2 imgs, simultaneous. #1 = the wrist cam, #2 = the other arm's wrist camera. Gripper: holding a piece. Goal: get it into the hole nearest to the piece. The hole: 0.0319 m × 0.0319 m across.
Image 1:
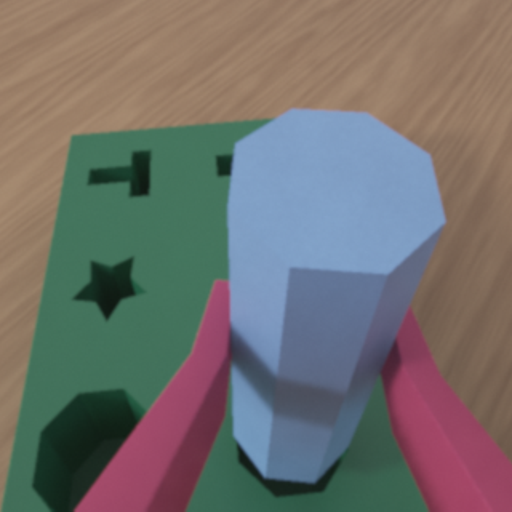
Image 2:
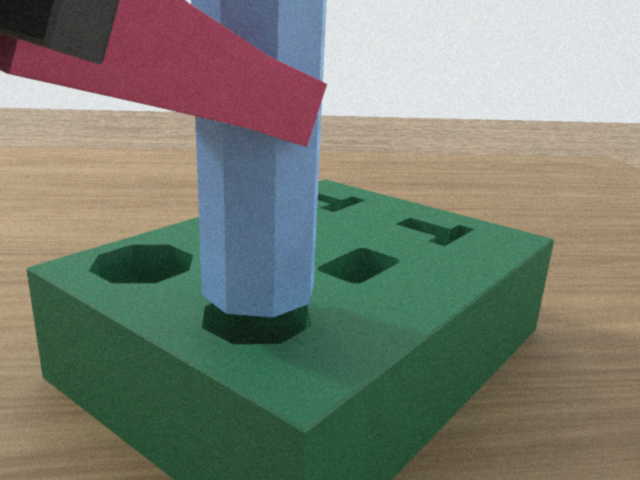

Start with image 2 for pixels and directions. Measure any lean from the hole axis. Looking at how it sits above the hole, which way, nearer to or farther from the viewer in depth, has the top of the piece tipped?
Toward the viewer

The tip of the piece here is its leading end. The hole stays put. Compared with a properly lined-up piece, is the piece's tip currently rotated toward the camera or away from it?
The tip is rotated 2° away from the camera.

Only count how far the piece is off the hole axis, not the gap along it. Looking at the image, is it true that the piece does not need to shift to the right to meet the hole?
Yes

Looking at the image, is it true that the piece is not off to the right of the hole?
No

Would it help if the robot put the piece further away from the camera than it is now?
No
